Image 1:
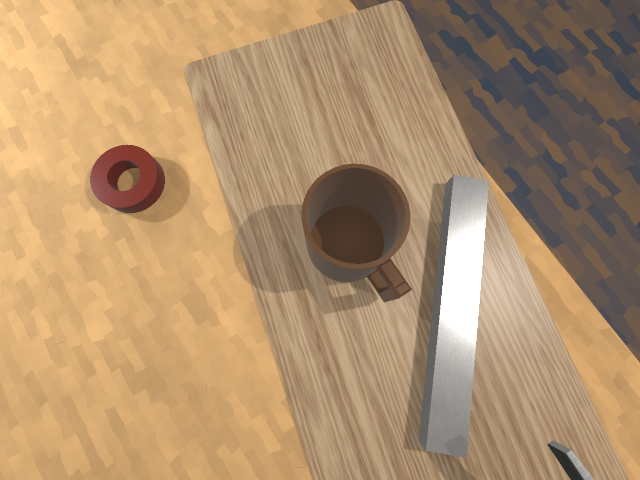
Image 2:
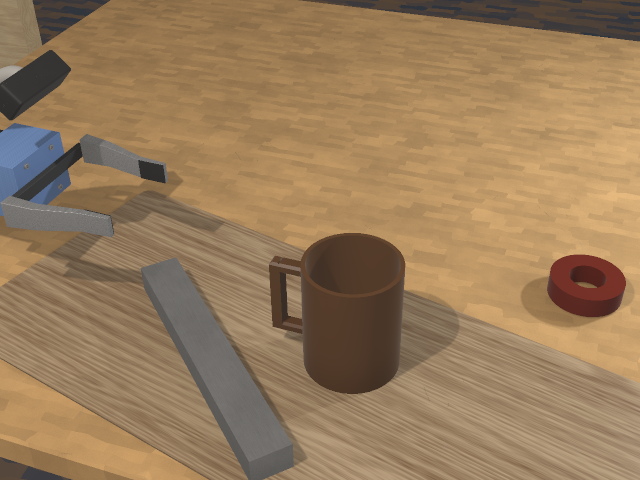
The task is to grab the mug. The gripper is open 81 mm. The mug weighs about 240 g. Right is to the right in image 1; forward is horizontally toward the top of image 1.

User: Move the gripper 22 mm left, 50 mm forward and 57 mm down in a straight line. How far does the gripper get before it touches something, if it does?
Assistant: All the way
